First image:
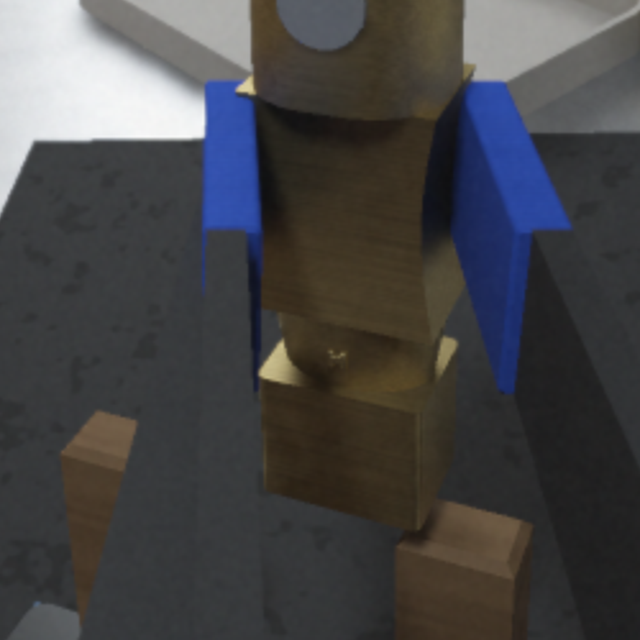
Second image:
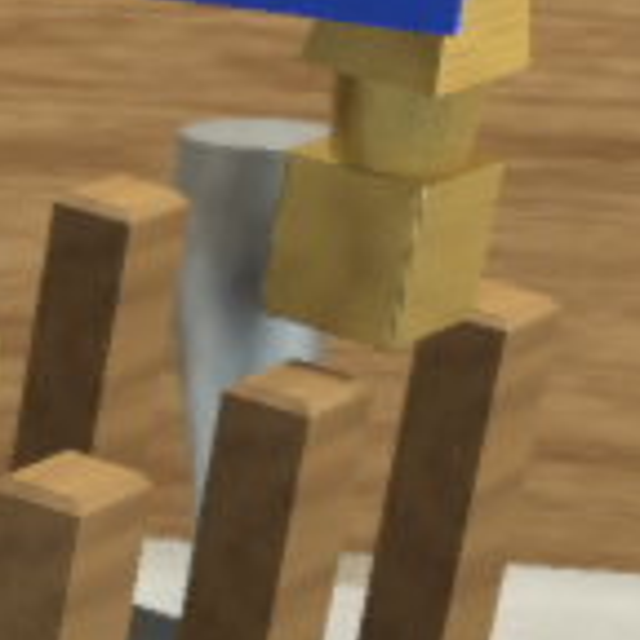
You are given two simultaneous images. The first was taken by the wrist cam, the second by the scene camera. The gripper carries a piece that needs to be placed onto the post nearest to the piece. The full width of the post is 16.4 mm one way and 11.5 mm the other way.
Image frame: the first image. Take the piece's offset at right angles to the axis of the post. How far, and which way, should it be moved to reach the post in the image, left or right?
14.7 mm right
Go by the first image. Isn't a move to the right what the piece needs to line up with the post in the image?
Yes
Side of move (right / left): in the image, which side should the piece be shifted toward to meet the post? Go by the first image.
Right
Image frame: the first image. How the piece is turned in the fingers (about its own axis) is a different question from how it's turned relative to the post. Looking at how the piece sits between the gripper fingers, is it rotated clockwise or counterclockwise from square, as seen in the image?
Clockwise
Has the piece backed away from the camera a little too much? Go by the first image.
Yes
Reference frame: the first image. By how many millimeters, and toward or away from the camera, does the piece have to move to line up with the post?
4.4 mm toward the camera.
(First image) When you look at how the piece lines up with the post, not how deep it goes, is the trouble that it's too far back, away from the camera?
Yes
